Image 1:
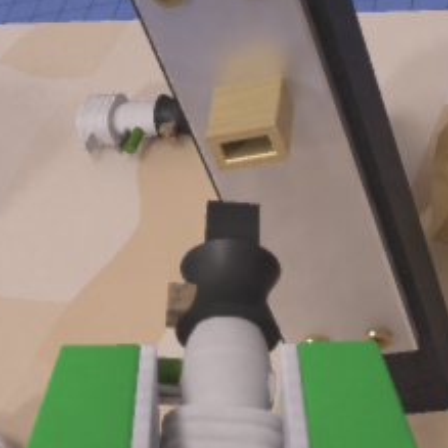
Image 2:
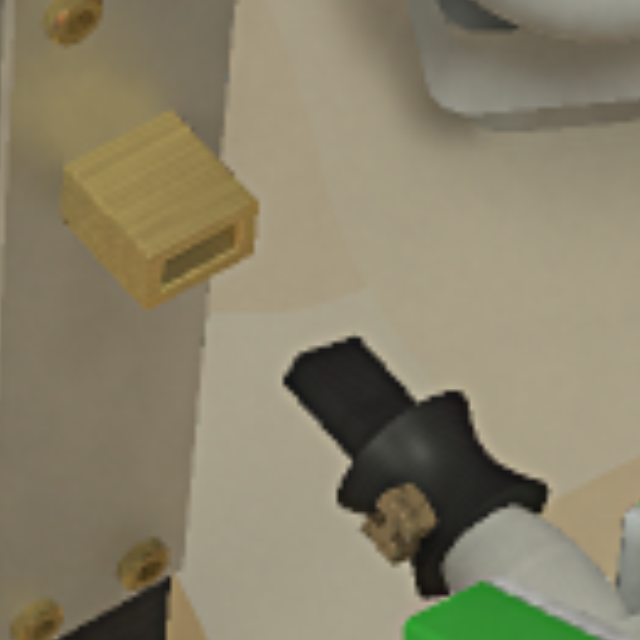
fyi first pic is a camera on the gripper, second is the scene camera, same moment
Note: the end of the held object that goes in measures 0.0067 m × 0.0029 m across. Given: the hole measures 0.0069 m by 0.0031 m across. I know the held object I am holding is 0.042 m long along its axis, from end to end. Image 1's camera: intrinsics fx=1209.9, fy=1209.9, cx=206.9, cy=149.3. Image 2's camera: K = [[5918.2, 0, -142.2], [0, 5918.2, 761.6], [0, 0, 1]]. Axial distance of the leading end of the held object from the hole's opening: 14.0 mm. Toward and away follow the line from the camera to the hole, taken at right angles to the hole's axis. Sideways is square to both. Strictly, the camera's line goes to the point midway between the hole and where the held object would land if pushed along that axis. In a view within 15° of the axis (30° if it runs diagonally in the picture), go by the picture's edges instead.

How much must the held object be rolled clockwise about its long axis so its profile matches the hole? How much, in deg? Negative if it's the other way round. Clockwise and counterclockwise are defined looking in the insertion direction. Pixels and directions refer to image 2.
-23
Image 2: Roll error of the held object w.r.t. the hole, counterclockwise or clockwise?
Clockwise
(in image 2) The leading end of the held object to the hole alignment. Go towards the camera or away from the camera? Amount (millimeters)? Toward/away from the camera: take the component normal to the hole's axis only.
Away, 1.9 mm
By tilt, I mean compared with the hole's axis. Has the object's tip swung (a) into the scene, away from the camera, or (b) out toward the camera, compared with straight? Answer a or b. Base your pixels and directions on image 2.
b
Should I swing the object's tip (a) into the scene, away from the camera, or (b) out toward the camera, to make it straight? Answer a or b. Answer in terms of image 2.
a
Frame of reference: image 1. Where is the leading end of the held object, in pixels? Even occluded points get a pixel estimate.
[233, 208]
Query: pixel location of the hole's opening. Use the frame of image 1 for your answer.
[247, 148]
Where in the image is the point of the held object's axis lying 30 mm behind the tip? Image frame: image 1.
[224, 416]
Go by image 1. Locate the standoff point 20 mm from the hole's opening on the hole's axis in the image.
[232, 255]
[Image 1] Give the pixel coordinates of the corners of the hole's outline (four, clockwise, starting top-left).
[219, 144], [268, 136], [274, 153], [226, 161]
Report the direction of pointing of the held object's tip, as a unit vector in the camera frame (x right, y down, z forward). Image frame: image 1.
[0.05, -0.73, 0.68]
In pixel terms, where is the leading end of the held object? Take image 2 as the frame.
[318, 357]
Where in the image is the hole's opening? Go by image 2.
[201, 256]
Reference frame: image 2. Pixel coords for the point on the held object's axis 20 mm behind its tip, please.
[491, 549]
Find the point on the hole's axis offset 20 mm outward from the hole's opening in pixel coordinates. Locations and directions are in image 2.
[363, 430]
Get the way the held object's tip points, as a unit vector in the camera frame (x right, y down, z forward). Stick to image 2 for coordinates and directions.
[-0.59, -0.72, 0.36]
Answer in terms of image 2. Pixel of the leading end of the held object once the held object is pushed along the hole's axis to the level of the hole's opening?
[205, 236]
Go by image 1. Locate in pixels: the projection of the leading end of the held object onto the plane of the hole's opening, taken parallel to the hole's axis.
[243, 136]
